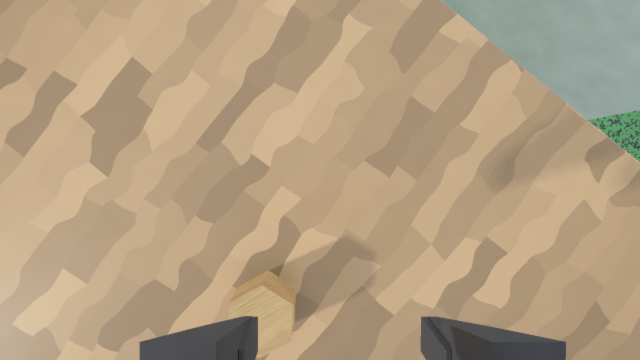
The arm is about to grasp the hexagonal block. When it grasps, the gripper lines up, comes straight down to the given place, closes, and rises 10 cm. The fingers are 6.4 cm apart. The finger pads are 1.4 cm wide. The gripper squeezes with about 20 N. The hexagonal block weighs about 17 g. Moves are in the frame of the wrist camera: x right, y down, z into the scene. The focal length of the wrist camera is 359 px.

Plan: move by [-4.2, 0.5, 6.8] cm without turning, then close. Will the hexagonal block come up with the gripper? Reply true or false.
true
